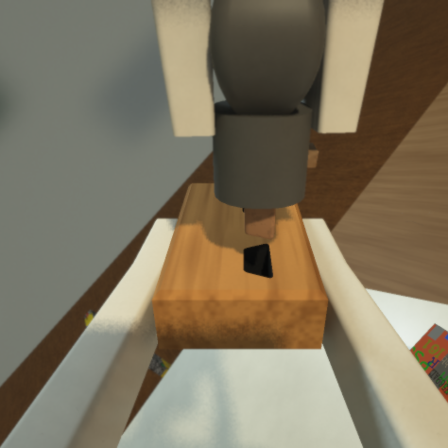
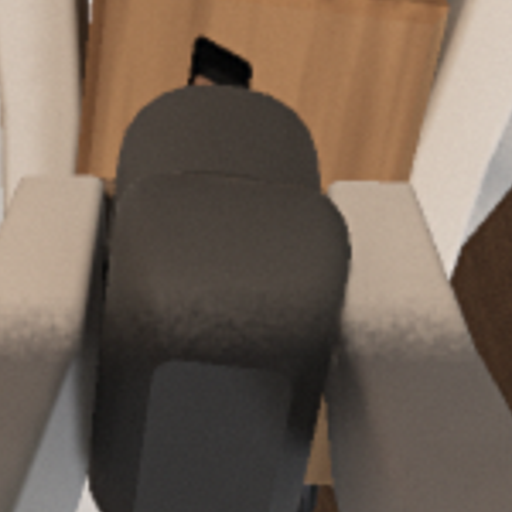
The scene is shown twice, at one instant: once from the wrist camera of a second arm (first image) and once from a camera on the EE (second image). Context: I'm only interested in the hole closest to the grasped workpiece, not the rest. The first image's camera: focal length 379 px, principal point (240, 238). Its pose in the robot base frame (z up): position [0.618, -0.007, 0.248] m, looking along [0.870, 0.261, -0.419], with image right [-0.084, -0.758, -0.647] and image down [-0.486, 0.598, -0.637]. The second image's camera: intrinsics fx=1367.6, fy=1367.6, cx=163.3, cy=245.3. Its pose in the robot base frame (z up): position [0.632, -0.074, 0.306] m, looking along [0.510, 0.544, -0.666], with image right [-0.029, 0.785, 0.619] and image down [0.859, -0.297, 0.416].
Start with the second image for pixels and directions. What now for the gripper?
It's lined up and straight, so push it straight in.

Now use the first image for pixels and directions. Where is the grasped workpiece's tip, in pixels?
(258, 224)

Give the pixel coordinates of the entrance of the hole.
(257, 259)

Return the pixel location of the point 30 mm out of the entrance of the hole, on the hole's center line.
(260, 135)

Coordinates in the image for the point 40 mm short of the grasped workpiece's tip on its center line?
(263, 25)

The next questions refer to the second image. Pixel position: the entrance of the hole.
(216, 104)

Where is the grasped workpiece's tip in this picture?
(216, 143)

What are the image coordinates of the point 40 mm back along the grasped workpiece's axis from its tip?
(211, 374)

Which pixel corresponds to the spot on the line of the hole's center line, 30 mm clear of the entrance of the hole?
(214, 244)

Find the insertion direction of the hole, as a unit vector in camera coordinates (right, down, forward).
[0.04, -0.51, 0.86]

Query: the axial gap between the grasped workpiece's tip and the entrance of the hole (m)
0.0096 m

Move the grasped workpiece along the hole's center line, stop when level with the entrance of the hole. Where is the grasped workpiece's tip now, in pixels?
(216, 104)

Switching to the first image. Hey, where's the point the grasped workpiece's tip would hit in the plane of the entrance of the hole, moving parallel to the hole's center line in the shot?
(257, 259)
